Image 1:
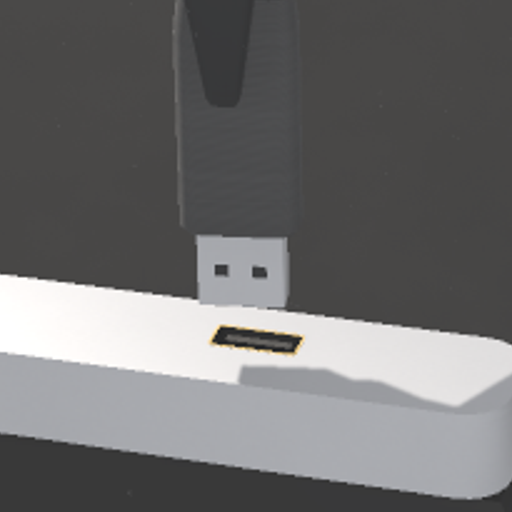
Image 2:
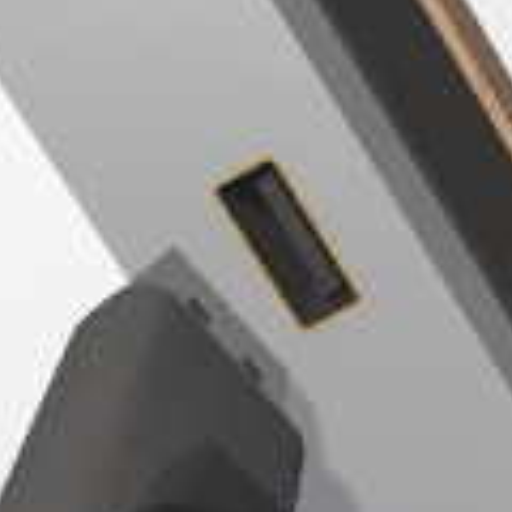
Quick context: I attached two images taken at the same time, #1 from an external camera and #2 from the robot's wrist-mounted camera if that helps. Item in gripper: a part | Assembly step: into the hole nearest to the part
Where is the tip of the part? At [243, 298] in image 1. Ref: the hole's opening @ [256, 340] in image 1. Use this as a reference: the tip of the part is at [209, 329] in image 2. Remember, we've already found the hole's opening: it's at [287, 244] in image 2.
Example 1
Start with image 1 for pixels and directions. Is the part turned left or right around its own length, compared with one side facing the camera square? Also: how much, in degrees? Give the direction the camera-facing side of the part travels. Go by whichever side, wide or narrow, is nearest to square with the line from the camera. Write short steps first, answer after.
Across its tip, its midline runs from [200, 297] to [286, 300]
Square to the camera, that would run from [200, 300] to [287, 297]
So it's rolled about 9° left
Answer: 9 degrees left

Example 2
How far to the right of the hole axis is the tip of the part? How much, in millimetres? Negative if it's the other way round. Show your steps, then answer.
Tip at [243, 298], hole at [256, 340]
Gap along the axis ≈ 9.9 mm
Pushed straight in, it lands at [246, 359]
Its miss has a component of 11.3 px left
Scale that way ≈ 7.14 px/mm
Offset = 11.3 / 7.14 = 1.6 mm
Answer: -1.6

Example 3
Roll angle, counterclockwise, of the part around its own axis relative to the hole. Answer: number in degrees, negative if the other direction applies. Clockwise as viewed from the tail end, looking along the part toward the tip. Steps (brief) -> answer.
Across its tip, its midline runs from [200, 297] to [286, 300]
Matched to the hole, that would run from [202, 293] to [285, 304]
So it's rolled about 9° counterclockwise
Answer: 9

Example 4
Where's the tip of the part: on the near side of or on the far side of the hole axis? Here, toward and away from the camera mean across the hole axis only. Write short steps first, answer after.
Image 1: tip at [243, 298], hole at [256, 340]
Image 2: tip at [209, 329], hole at [287, 244]
Let g be the gap along the axis, d the offset away from image 1's camera, and s the offset to the right in image 1
s ≈ -1.6 mm
In image 1 it looks 5.7 mm out along the axis: 0.85 g + 0.53 d = 5.7
In image 2 it looks 6.9 mm out along the axis: 0.34 g - 0.85 d + 0.4 s = 6.9
Solving: g = 9.8 mm, d = -5.0 mm
Answer: near side
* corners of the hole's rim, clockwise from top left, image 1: [220, 325], [303, 336], [293, 354], [210, 343]
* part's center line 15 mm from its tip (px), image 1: [241, 203]
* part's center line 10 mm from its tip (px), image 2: [191, 386]
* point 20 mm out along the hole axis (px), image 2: [258, 348]
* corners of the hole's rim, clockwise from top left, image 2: [213, 189], [271, 157], [360, 300], [303, 330]
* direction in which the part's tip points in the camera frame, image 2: [0.00, -0.43, 0.90]
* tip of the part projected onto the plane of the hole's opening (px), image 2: [226, 280]

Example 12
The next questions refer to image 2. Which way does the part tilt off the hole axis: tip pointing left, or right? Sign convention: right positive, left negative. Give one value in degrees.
-1
